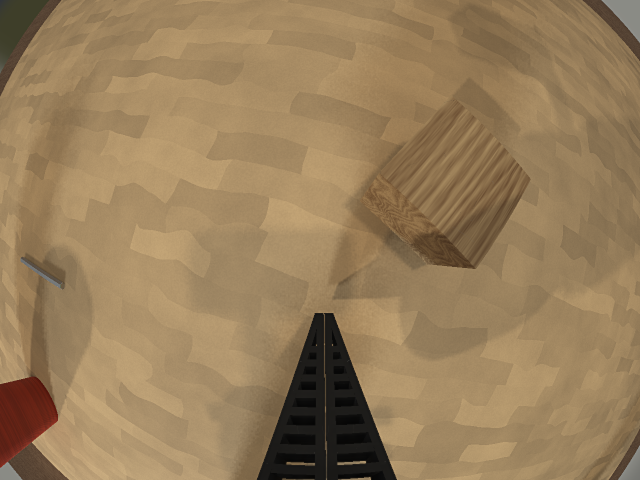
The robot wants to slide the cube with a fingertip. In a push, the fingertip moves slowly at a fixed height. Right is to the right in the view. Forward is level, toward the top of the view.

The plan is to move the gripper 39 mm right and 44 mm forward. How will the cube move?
It slides along with almost no turn.
